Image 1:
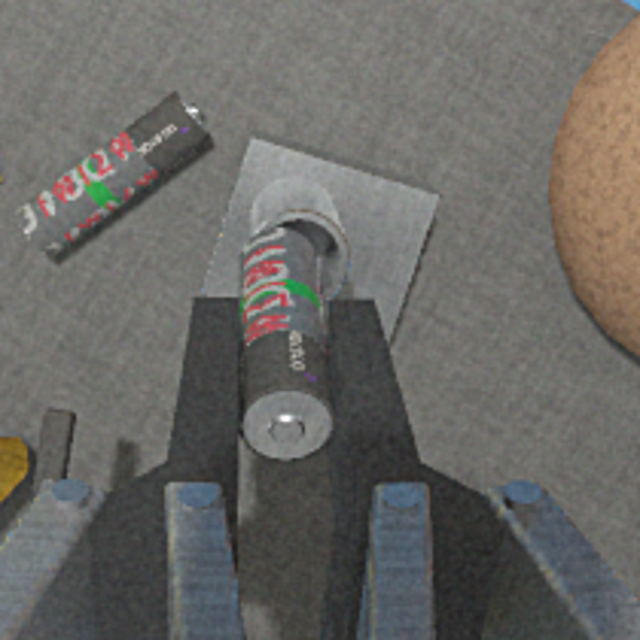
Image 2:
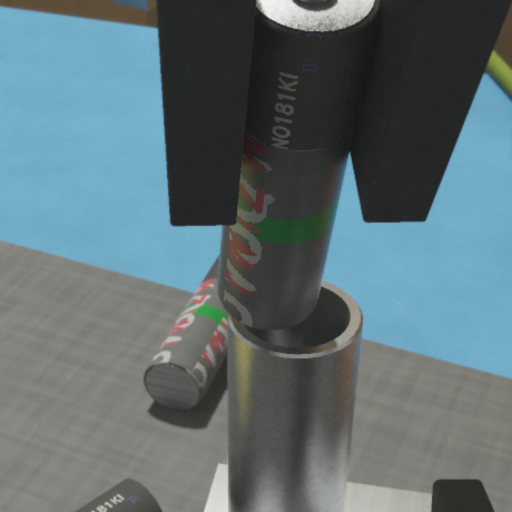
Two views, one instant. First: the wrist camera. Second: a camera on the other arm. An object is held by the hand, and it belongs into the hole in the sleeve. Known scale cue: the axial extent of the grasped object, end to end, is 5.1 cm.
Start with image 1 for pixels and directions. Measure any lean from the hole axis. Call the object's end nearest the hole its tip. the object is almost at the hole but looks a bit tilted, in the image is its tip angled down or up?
its tip is angled up.

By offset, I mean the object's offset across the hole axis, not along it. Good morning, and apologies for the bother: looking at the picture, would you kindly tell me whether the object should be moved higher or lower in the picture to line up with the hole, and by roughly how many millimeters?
Lower, by 0.6 mm

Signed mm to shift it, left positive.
-4.0 mm

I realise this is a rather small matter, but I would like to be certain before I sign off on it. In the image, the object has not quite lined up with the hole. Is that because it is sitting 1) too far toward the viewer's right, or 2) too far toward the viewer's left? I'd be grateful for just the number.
2
